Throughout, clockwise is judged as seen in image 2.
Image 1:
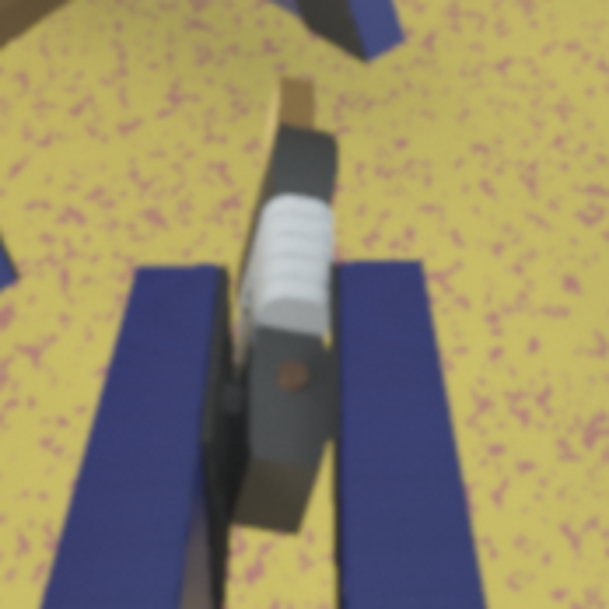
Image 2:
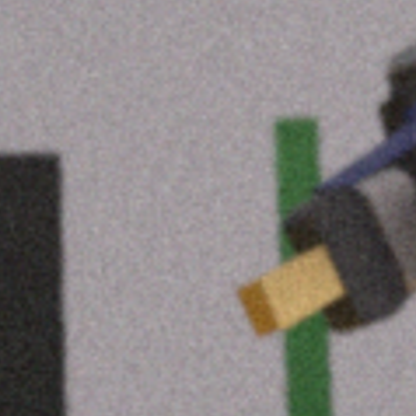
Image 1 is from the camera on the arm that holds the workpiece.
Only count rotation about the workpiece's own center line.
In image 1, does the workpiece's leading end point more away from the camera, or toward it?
Away

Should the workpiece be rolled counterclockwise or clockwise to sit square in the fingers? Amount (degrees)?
Clockwise, 15°
